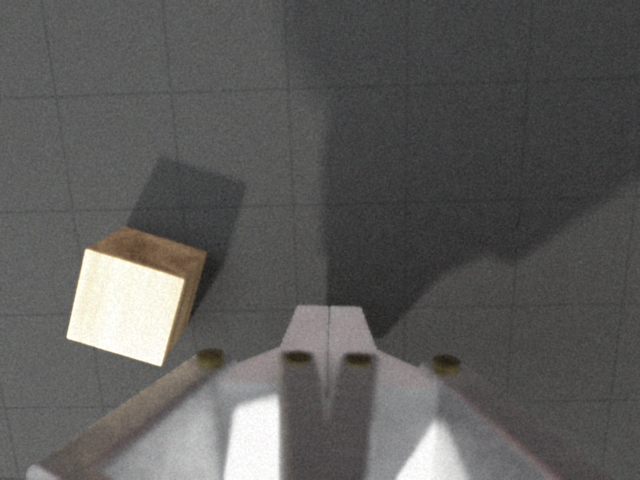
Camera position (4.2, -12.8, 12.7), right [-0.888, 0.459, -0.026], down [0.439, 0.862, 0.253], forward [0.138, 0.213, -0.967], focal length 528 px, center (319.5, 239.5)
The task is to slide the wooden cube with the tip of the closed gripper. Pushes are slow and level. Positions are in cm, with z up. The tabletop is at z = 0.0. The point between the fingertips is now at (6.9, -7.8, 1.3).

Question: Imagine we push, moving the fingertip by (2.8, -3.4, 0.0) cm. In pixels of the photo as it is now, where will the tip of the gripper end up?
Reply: (151, 284)

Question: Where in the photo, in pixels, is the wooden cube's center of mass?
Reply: (141, 292)

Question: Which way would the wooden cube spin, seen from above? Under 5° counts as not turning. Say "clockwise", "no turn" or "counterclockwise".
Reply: counterclockwise

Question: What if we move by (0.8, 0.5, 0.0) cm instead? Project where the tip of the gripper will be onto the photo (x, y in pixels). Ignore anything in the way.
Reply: (306, 384)
